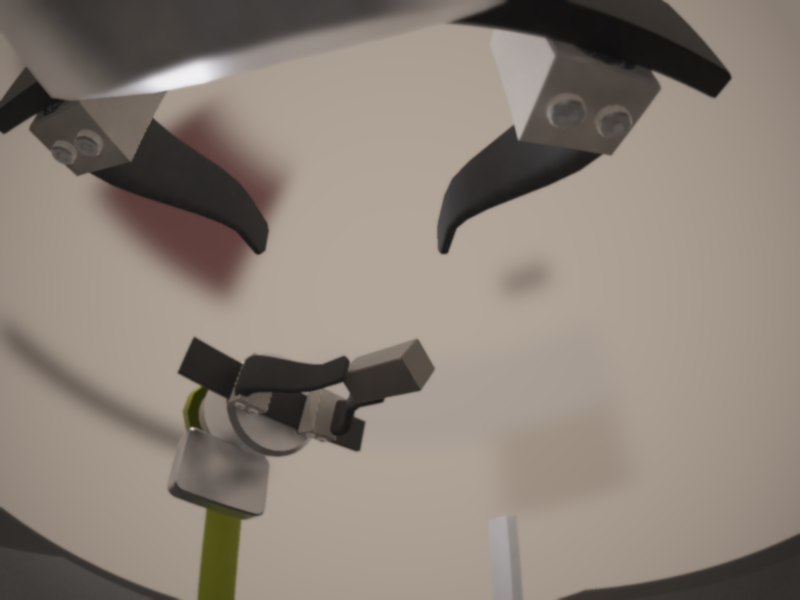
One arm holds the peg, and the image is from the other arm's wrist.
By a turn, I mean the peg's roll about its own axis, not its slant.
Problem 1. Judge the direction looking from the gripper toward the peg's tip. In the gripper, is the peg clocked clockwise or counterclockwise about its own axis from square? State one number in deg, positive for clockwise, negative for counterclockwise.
-31
